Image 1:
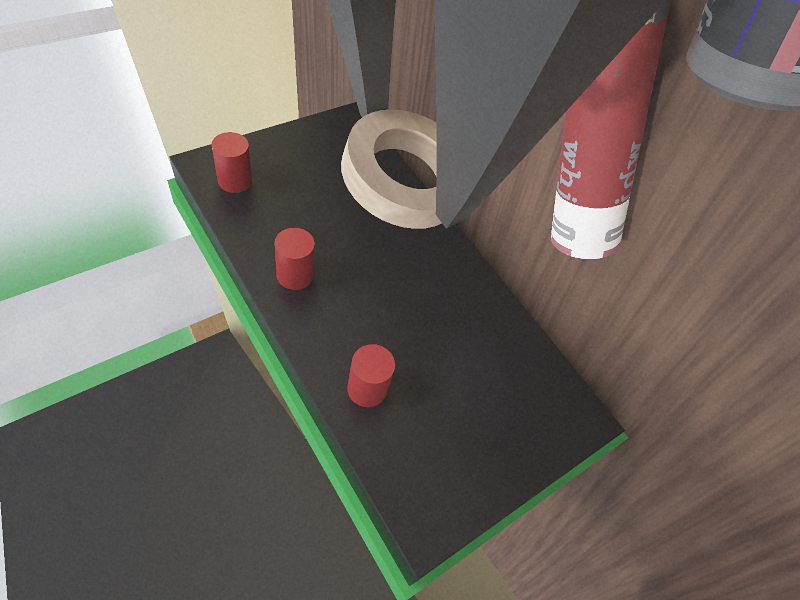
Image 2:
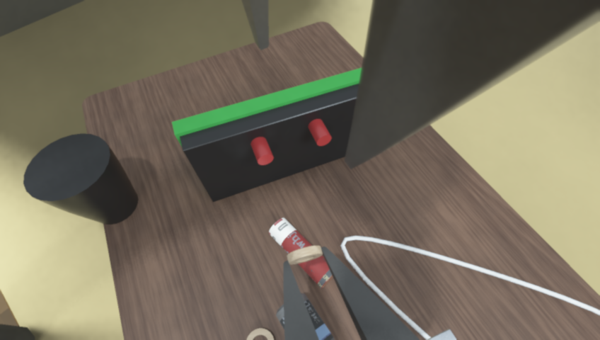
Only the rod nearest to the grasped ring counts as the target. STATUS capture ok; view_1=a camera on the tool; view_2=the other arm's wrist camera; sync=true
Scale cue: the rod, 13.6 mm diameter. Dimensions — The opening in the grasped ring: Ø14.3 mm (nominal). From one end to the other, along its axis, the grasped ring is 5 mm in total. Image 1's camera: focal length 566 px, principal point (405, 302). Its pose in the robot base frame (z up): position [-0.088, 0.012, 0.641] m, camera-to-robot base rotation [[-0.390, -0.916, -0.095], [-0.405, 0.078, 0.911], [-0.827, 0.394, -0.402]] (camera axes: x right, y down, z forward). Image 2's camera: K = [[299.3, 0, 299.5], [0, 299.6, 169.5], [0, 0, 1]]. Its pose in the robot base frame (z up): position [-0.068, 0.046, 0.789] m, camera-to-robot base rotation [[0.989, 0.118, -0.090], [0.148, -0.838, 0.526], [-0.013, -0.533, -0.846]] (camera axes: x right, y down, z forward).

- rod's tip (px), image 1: (373, 363)
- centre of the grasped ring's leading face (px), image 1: (402, 177)
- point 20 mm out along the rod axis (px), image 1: (381, 332)
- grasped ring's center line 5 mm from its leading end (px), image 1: (411, 159)
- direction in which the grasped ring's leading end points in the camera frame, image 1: [-0.31, 0.48, 0.82]
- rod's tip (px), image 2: (265, 159)
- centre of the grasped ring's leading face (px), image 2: (303, 250)
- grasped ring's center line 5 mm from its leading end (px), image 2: (305, 258)
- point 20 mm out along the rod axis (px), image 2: (273, 179)
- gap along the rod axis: 83.1 mm
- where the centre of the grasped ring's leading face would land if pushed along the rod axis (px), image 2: (265, 156)
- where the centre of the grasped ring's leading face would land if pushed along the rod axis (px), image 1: (362, 368)
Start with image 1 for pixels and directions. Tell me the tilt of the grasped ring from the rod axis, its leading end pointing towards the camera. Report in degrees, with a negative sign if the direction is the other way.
0
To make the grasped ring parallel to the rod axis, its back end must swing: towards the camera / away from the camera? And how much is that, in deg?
0 deg
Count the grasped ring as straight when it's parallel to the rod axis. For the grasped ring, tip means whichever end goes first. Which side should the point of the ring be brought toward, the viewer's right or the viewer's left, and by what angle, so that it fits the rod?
The viewer's right, 10°
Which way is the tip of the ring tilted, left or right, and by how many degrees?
Left, 10 degrees
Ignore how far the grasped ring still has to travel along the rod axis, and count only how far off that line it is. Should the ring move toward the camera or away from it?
away
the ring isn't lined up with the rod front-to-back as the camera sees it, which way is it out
forward, toward the camera
